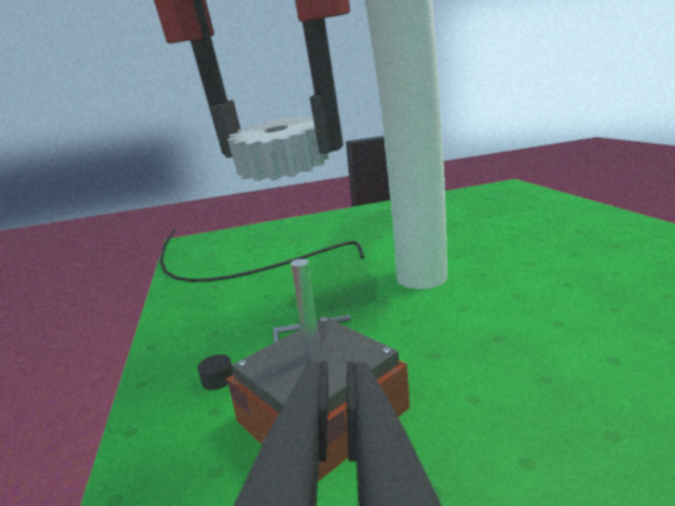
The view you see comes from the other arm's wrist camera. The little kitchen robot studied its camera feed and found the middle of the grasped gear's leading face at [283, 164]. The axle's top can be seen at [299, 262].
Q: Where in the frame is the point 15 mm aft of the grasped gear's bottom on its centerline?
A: [277, 138]

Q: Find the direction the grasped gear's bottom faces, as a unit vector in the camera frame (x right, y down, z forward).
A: [0.15, 0.86, 0.48]

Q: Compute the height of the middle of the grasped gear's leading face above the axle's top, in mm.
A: 61.7

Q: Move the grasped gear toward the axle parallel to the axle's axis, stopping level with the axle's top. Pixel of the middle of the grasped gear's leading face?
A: [298, 263]

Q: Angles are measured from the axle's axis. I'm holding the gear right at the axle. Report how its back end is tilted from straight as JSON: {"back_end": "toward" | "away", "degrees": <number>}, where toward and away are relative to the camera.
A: {"back_end": "toward", "degrees": 7}

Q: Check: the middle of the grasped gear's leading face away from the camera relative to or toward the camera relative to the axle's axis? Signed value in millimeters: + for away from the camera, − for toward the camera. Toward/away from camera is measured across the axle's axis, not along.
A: -0.6
